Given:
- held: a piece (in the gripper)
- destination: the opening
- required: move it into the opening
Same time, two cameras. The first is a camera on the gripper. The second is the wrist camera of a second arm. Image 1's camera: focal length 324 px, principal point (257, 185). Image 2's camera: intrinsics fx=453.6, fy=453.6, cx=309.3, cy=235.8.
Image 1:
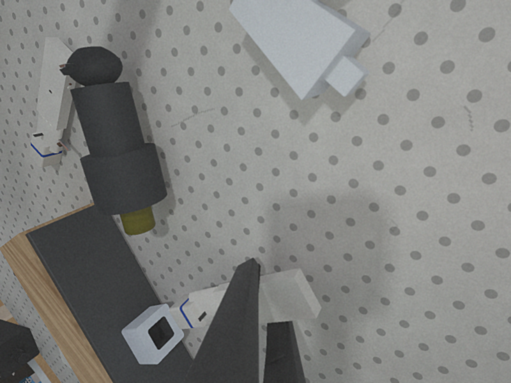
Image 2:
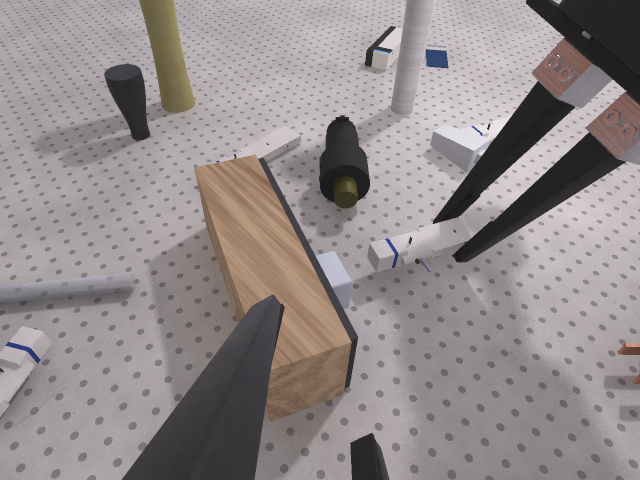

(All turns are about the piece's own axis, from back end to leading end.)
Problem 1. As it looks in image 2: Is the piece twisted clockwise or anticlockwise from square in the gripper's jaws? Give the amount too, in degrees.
8 degrees anticlockwise
